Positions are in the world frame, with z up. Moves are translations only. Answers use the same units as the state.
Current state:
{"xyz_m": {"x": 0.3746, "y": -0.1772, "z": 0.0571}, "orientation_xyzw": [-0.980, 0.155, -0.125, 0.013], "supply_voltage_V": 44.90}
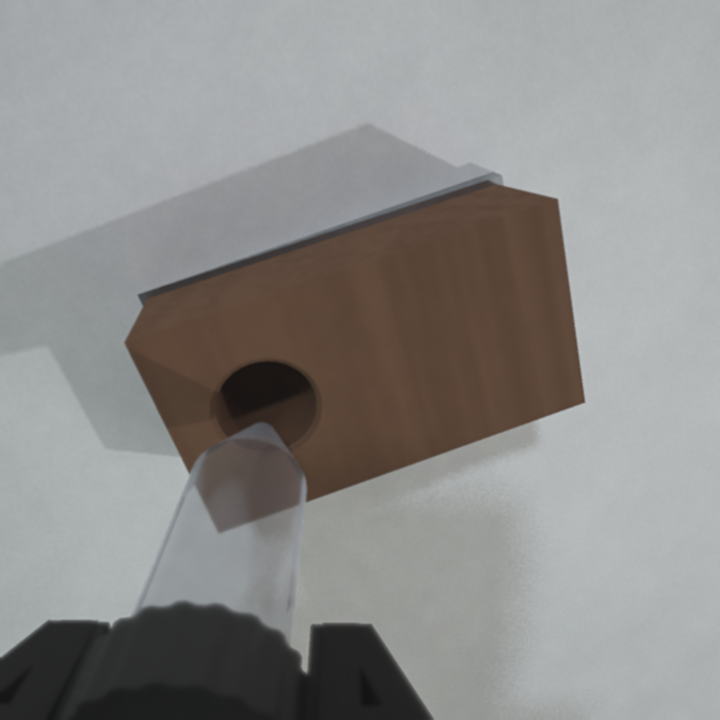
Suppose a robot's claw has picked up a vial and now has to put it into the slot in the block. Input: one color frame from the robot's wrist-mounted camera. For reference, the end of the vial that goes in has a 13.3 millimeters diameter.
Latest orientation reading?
[-0.980, 0.155, -0.125, 0.013]
